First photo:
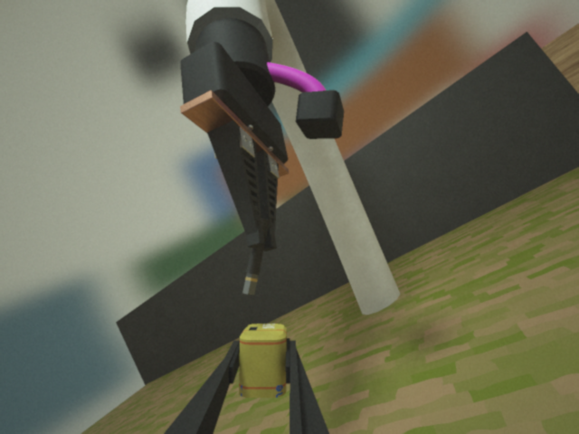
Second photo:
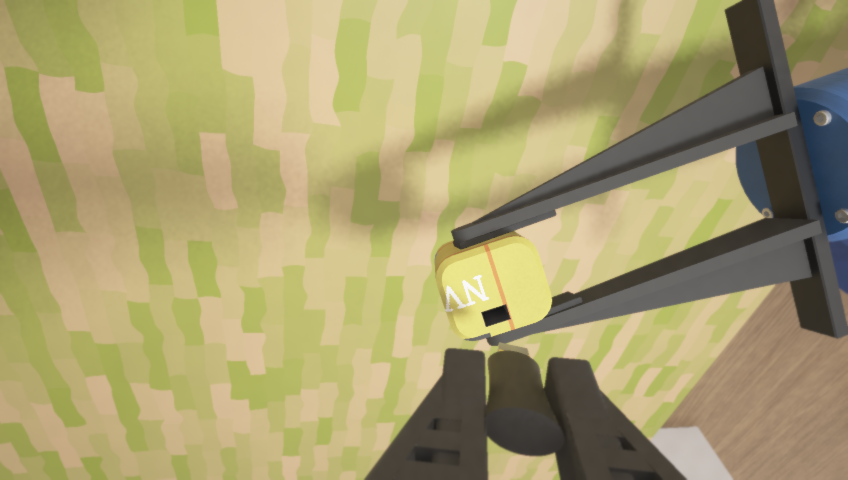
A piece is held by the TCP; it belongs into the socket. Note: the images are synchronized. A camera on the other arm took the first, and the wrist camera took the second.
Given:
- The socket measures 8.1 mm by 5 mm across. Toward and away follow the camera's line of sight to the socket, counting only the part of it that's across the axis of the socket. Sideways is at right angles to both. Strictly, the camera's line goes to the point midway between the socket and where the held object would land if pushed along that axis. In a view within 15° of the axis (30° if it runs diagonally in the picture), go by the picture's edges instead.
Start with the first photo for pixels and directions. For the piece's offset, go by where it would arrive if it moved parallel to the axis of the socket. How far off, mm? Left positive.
4 mm
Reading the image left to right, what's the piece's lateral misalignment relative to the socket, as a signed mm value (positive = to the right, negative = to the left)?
-4 mm
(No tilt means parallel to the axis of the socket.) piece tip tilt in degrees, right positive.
-11.1
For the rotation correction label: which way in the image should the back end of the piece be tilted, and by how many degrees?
Left, 11.1°
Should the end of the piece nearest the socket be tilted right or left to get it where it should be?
right
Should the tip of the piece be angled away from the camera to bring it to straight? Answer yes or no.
yes
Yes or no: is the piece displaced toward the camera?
No
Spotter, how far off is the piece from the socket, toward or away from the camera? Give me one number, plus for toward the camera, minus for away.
-1 mm
